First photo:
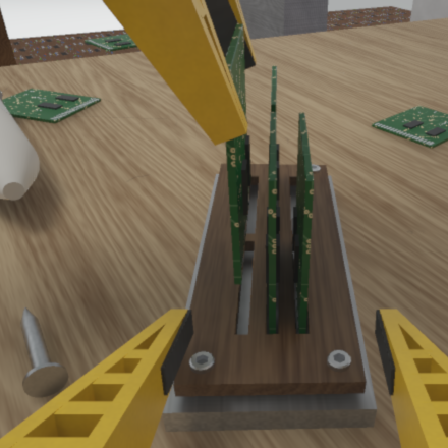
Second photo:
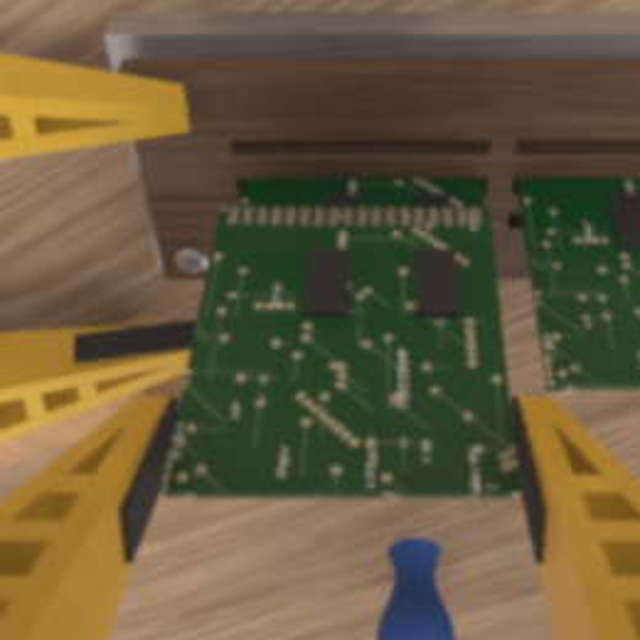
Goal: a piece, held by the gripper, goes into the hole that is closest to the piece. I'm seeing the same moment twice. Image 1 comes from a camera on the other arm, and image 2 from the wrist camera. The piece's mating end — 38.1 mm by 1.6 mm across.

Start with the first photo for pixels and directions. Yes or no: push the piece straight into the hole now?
Yes. It's lined up and straight, so slide it straight in.
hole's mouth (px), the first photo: [245, 281]
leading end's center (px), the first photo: [243, 237]
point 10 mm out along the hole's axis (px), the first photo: [244, 252]
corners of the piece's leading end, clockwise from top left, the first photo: [244, 199], [249, 200], [241, 285], [234, 285]
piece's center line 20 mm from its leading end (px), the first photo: [239, 165]
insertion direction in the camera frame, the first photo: [-0.04, 0.82, 0.57]
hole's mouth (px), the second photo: [360, 148]
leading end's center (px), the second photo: [355, 210]
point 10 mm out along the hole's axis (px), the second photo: [359, 189]
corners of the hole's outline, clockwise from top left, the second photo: [231, 140], [490, 140], [488, 156], [233, 156]
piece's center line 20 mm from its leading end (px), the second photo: [350, 312]
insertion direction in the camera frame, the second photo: [0.00, -0.69, 0.72]
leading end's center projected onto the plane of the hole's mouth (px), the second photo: [358, 147]
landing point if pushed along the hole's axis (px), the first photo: [244, 282]
